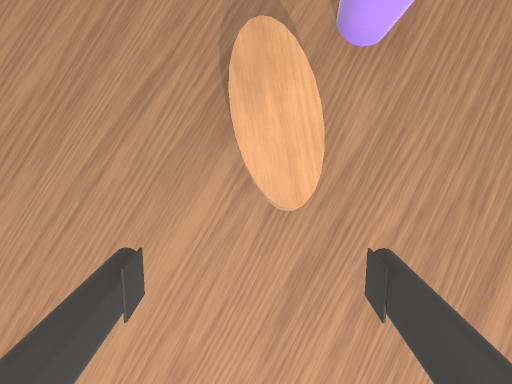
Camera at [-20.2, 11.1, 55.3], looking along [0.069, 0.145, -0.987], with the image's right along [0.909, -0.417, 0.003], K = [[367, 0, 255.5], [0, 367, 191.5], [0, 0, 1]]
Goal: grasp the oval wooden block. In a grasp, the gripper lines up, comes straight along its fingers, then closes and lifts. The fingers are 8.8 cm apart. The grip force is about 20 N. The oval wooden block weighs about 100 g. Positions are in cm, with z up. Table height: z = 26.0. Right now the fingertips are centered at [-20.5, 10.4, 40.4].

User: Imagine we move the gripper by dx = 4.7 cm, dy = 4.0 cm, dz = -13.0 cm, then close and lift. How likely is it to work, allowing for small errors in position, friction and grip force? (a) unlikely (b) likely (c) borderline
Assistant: c
